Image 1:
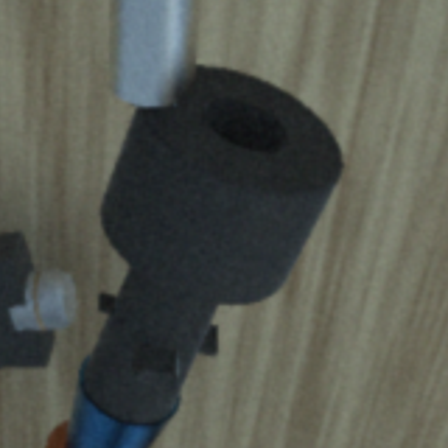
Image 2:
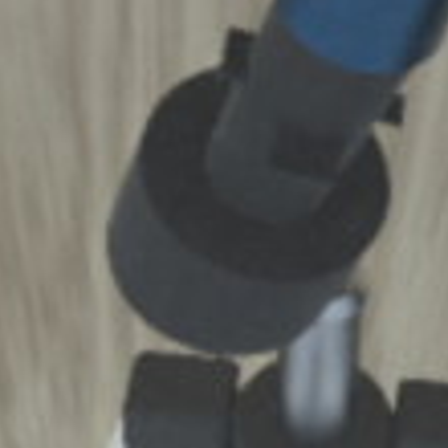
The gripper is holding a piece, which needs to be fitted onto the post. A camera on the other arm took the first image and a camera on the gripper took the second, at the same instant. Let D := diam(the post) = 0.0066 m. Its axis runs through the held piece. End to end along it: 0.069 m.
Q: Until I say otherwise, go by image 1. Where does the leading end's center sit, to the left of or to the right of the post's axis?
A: Right
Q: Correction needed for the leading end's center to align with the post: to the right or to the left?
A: Left
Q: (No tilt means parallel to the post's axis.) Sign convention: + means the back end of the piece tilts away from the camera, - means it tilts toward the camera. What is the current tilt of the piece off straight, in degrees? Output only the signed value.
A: -3.8
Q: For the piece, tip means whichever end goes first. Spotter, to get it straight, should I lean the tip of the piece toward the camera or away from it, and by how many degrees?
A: Toward the camera, 3.8°
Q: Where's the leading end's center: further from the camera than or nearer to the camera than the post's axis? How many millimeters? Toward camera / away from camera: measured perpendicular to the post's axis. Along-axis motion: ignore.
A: 0 mm
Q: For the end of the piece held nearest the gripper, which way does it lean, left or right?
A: left
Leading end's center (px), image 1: (245, 124)
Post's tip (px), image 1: (150, 92)
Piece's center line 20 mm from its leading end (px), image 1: (167, 301)
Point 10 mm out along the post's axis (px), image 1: (145, 189)
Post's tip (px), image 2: (326, 275)
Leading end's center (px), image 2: (222, 251)
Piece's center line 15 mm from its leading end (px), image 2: (280, 145)
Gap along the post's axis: 2 mm
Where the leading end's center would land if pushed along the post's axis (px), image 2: (222, 268)
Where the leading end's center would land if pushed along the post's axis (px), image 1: (248, 101)
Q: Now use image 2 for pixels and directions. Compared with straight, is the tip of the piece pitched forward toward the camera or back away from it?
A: The tip is pitched back away from the camera.
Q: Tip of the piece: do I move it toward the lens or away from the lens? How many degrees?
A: Toward the lens, 4.3°
